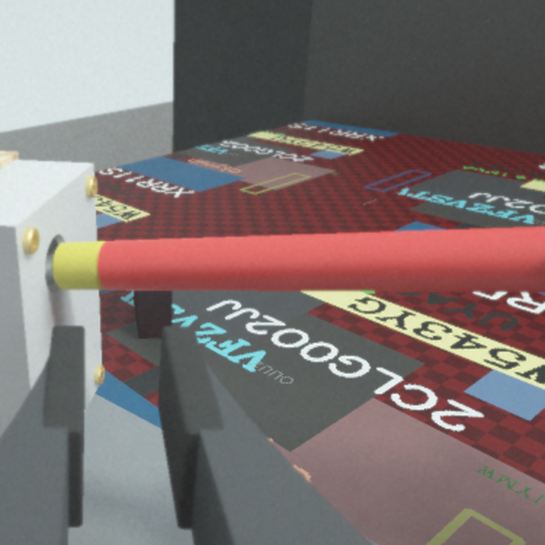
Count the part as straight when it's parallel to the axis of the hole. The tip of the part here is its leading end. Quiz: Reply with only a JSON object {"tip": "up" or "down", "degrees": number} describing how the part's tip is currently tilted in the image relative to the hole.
{"tip": "down", "degrees": 6}
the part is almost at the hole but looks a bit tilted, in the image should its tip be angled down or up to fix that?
its tip should be angled up.
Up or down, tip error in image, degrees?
Down 6°
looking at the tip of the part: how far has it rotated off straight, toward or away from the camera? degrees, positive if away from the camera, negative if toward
+7°
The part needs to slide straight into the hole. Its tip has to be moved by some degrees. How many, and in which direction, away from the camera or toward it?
7 degrees, toward the camera.
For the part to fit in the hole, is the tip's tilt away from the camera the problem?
Yes
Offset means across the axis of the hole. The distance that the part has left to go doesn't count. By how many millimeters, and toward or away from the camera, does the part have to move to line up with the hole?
2 mm away from the camera.
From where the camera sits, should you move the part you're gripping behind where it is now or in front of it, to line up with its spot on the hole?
Behind
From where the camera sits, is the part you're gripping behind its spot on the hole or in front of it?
In front
